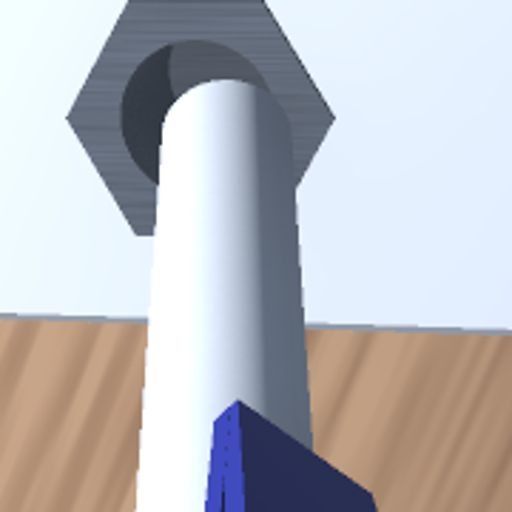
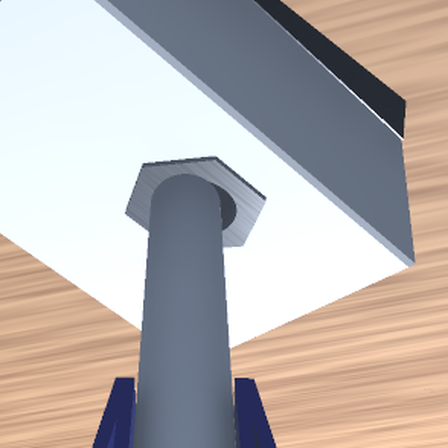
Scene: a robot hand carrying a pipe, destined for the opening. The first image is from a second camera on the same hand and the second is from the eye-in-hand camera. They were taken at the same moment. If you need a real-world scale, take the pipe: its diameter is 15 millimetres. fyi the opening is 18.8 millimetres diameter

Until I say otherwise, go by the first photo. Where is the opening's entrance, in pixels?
(197, 119)
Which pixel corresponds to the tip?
(226, 137)
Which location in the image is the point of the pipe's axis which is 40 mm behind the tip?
(226, 359)
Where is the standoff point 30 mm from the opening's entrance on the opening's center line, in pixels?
(140, 187)
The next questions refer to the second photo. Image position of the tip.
(185, 204)
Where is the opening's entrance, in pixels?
(194, 208)
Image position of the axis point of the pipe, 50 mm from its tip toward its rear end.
(184, 362)
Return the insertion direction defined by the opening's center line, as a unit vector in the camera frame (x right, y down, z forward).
[0.12, -0.60, 0.79]
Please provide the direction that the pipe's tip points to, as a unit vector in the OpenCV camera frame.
[0.01, -0.31, 0.95]
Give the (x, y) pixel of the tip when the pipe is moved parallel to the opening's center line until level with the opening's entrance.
(186, 195)
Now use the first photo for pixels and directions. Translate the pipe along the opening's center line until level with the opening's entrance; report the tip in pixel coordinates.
(230, 132)
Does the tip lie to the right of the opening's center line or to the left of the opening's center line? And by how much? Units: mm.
Right, 3.9 mm
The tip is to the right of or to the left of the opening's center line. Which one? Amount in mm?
Right, 3.9 mm
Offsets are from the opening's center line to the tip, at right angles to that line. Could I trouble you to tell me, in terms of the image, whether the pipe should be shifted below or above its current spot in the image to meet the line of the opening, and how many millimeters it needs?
Above, 1.4 mm
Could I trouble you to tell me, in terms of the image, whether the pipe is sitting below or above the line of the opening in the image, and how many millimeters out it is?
Below, 1.4 mm
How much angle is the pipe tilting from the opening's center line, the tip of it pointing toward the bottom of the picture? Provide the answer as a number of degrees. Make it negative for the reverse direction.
-17
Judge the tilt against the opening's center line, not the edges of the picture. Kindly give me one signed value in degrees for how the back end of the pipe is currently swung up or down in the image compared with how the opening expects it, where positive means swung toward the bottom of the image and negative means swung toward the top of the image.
+17°
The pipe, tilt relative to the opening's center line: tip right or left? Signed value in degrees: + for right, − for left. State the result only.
-10
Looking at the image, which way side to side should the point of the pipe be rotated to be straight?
Right
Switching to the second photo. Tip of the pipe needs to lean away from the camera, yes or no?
No
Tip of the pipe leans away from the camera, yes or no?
Yes
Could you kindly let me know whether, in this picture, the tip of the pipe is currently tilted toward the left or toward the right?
The tip is tilted toward the left.
